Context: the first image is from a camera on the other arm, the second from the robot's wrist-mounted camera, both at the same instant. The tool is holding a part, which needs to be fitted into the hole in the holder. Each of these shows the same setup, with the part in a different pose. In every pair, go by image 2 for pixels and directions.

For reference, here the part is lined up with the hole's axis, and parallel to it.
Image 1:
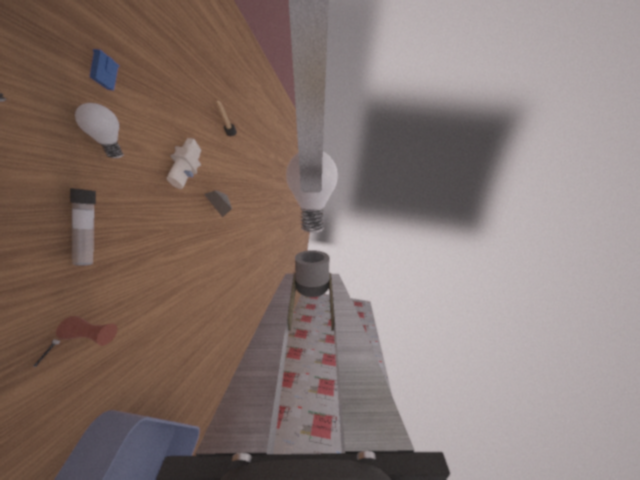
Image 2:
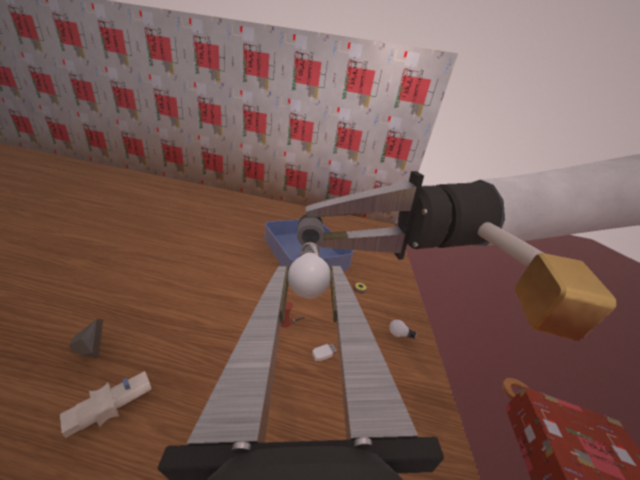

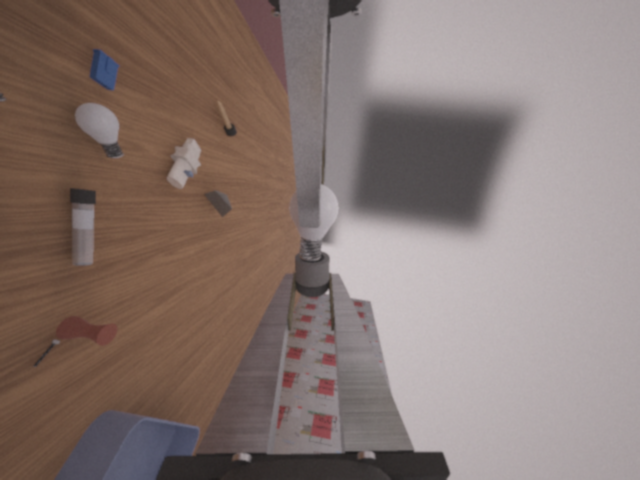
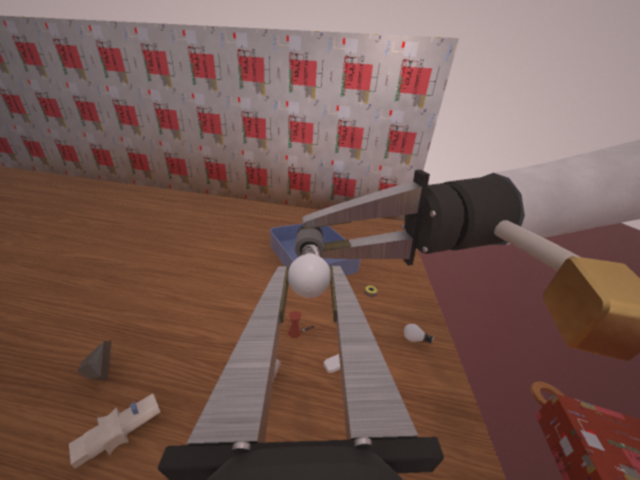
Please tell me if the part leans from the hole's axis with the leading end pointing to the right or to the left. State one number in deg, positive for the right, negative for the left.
1

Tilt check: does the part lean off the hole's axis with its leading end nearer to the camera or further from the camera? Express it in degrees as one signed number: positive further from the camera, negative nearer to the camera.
5

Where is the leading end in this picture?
(311, 251)

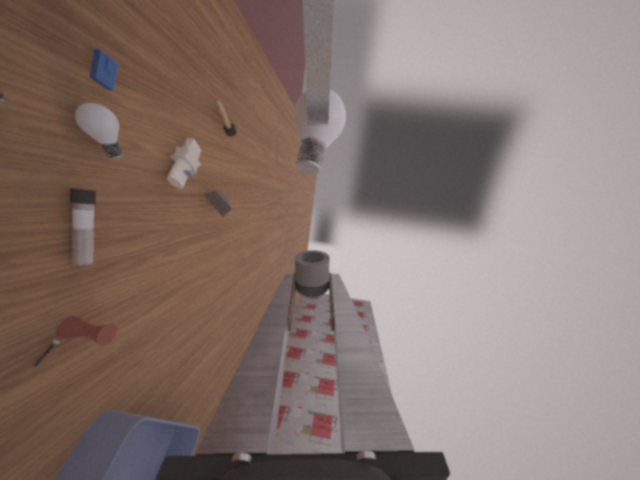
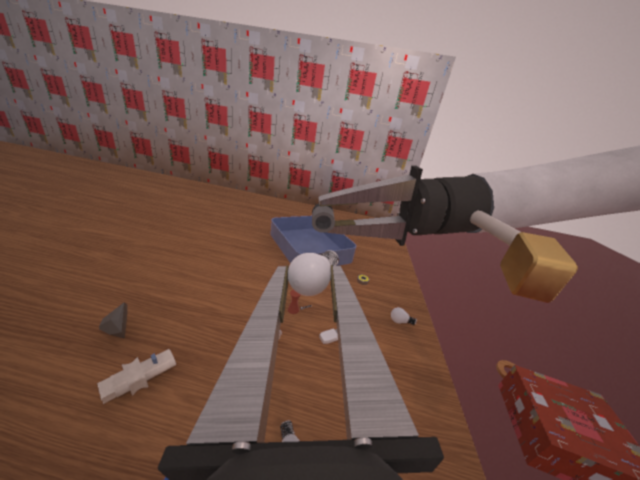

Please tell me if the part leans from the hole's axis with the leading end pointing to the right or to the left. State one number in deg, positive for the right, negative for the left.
30

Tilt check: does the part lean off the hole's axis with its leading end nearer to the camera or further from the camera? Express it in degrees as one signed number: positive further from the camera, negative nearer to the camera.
17

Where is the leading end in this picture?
(331, 258)

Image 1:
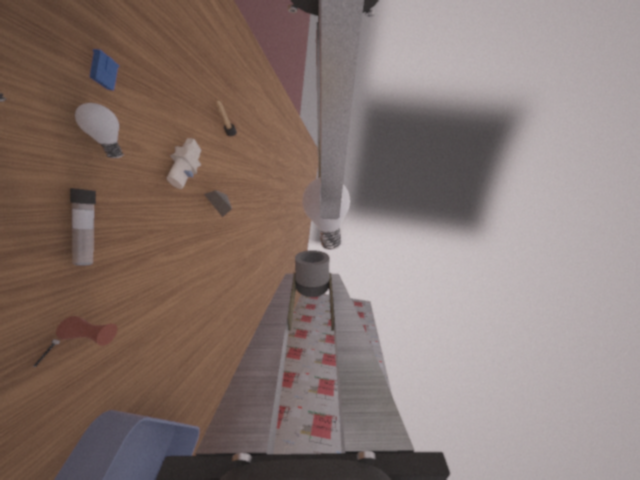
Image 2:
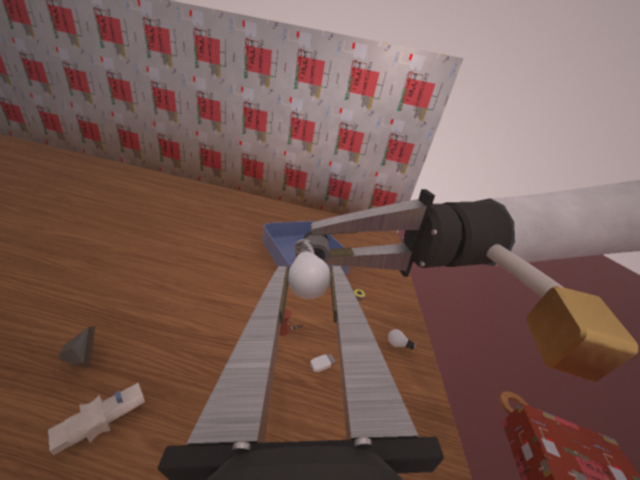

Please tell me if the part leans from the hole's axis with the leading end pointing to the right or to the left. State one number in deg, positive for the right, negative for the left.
-10

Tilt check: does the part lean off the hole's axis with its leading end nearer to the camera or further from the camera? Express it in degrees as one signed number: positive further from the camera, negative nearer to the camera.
-8

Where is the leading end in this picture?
(303, 245)
